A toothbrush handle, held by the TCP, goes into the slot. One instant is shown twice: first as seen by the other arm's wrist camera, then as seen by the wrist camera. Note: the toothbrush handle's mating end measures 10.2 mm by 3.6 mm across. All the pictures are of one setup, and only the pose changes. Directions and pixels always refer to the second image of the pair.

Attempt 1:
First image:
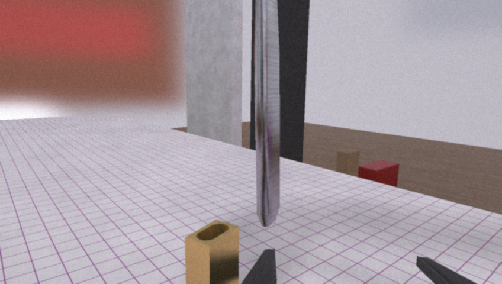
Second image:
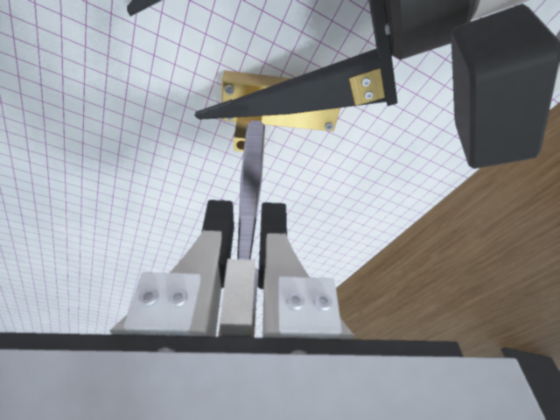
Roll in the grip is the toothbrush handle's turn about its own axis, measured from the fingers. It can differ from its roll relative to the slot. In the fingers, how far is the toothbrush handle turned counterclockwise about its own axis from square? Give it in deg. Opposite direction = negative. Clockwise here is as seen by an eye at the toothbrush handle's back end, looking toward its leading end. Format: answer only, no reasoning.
0
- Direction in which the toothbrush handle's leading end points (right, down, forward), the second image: [0.00, -0.75, 0.66]

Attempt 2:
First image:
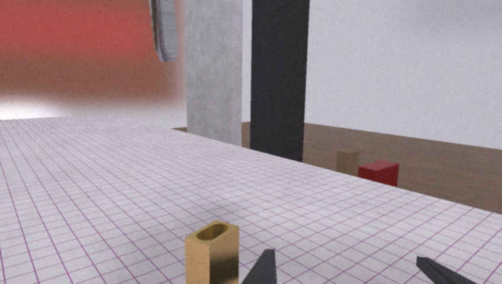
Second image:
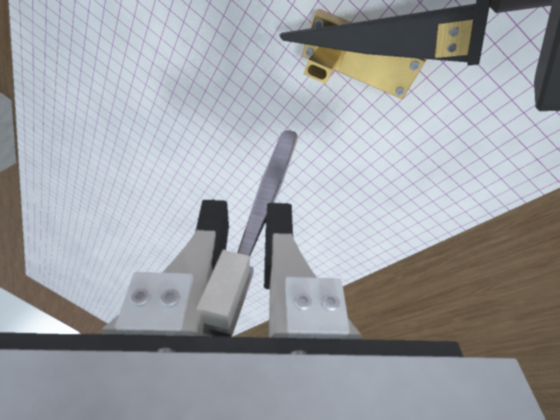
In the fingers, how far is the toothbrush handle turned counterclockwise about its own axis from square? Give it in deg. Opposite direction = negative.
0
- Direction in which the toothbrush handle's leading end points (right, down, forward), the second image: [0.22, -0.68, 0.69]

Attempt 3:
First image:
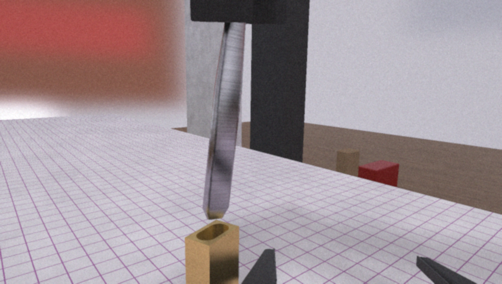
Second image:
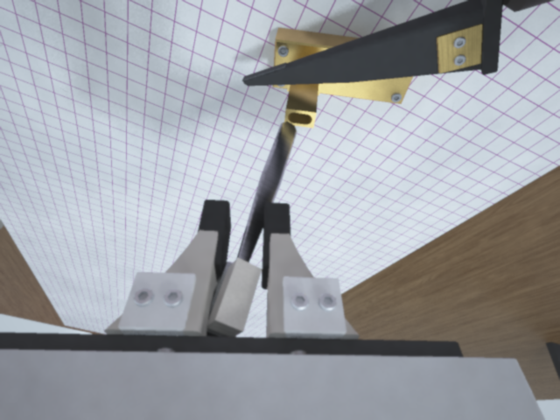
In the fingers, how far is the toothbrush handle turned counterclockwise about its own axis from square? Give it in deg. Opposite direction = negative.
-24
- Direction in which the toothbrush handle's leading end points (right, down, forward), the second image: [0.22, -0.74, 0.64]

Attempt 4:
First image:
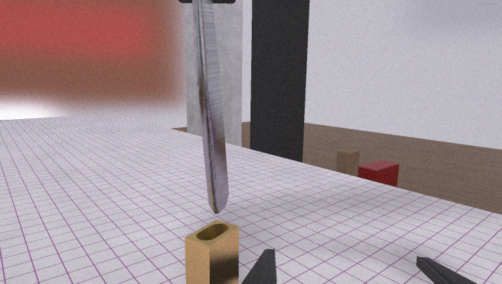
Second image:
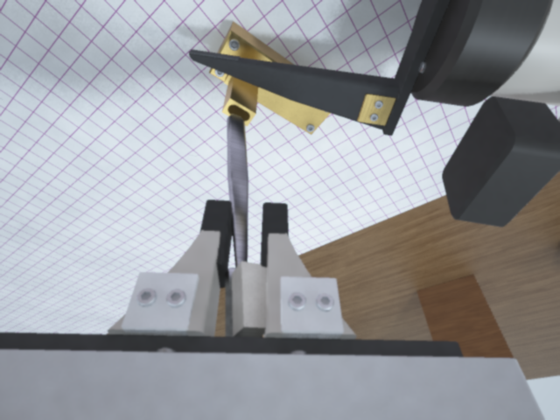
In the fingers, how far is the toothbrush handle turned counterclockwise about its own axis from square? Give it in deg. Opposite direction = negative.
-23
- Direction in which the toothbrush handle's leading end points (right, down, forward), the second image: [-0.11, -0.78, 0.61]
